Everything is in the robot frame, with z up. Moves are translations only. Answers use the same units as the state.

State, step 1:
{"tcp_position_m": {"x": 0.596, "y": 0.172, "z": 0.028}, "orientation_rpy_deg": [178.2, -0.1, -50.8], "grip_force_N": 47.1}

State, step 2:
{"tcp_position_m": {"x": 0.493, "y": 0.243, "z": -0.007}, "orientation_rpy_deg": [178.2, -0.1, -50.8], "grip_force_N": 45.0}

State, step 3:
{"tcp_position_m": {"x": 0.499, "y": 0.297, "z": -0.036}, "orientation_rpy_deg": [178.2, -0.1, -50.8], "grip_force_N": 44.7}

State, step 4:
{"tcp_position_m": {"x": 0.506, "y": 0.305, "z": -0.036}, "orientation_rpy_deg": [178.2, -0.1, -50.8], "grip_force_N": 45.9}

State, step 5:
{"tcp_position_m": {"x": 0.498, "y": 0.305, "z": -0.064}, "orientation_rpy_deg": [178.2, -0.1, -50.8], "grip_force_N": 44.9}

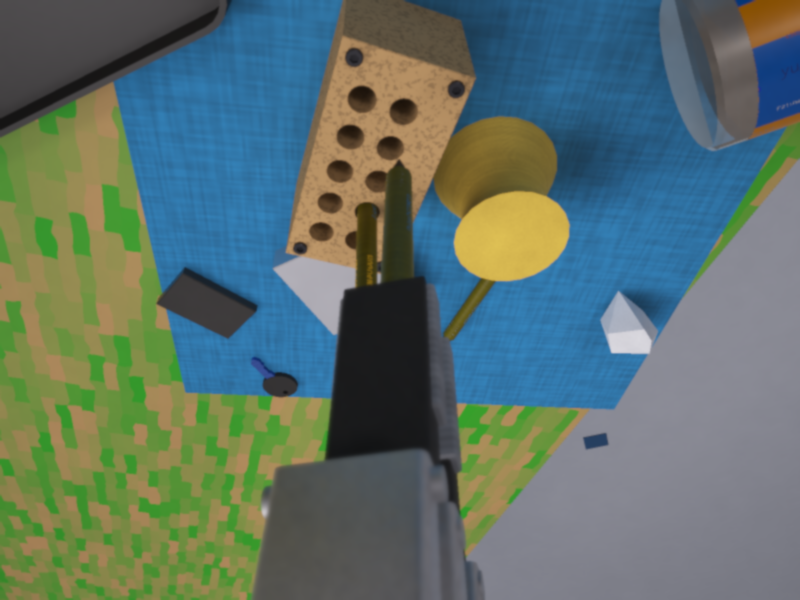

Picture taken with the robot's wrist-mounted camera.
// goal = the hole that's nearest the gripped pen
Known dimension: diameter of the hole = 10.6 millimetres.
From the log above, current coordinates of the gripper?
{"x": 0.498, "y": 0.305, "z": -0.064}
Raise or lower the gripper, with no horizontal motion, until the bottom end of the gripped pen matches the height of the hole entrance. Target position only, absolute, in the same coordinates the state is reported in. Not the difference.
{"x": 0.498, "y": 0.305, "z": -0.092}
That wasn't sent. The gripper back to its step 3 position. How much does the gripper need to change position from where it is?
{"x": 0.001, "y": -0.008, "z": 0.028}
